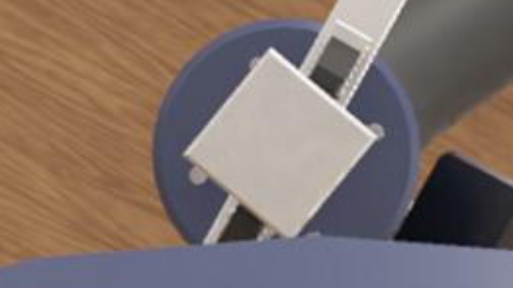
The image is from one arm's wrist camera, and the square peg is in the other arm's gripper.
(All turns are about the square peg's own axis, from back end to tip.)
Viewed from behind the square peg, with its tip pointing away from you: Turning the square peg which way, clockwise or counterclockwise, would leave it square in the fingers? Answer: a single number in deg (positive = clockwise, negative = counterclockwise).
10
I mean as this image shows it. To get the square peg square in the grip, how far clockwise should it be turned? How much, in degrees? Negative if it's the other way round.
-10
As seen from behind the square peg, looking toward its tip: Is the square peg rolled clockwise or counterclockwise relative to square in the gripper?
counterclockwise
